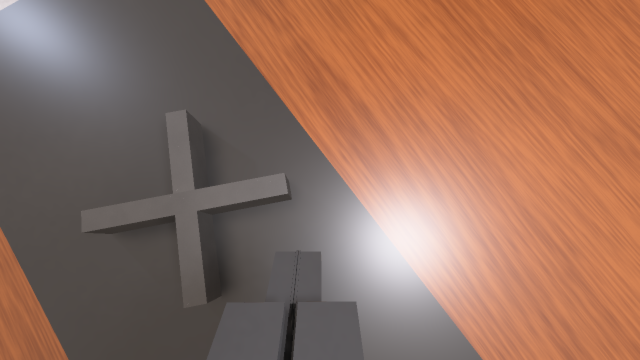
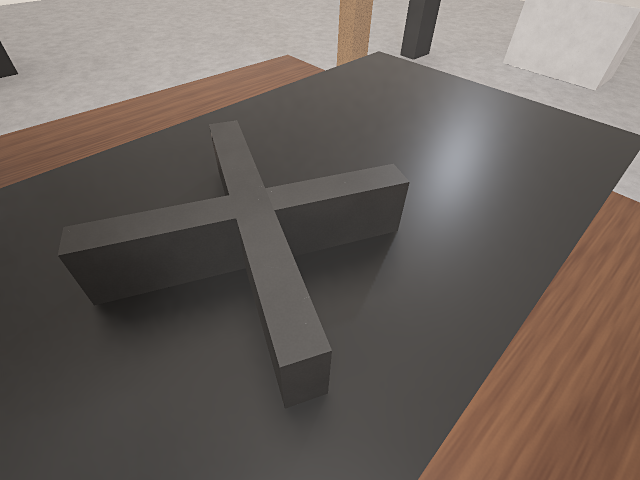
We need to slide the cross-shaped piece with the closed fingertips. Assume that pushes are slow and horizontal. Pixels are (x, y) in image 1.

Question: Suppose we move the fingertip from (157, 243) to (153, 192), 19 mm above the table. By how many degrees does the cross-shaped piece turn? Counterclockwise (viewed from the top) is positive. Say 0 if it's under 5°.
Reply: -21
